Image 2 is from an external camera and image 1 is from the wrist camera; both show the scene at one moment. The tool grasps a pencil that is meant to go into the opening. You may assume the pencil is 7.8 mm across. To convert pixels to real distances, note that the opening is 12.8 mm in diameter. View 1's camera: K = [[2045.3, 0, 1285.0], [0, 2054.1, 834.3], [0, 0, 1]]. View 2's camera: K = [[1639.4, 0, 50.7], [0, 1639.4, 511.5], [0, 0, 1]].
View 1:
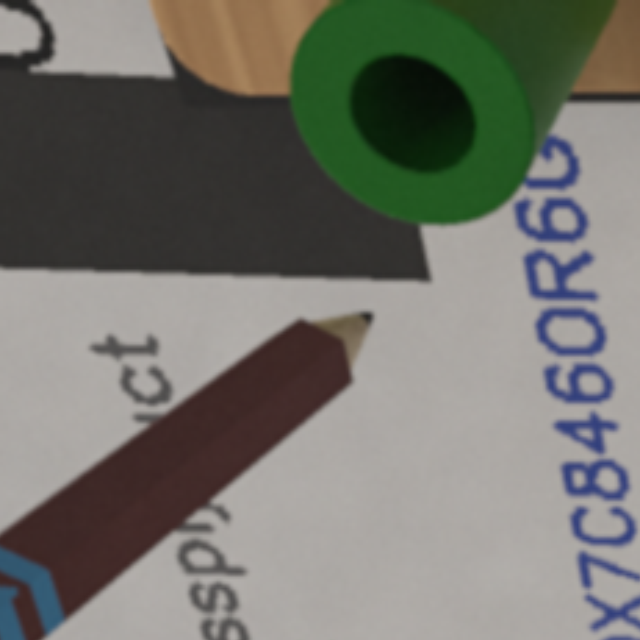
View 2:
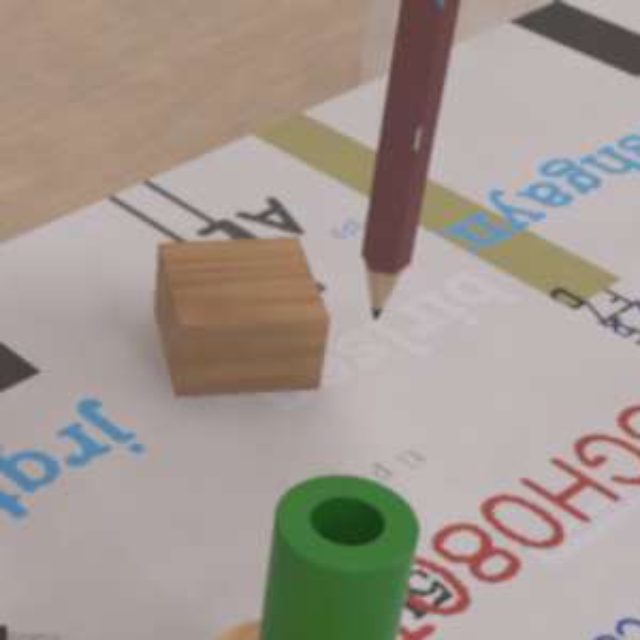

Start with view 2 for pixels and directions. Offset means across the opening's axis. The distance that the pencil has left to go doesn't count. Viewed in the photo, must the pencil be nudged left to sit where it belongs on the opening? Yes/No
No
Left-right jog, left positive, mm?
-1.0 mm
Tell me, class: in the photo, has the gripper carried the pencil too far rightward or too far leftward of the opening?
It has carried it too far leftward.
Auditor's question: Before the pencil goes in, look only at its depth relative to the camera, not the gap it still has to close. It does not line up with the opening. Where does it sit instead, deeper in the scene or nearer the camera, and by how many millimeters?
Deeper in the scene, 6.2 mm
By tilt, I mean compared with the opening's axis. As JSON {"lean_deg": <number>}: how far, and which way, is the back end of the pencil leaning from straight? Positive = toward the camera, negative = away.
{"lean_deg": 10}
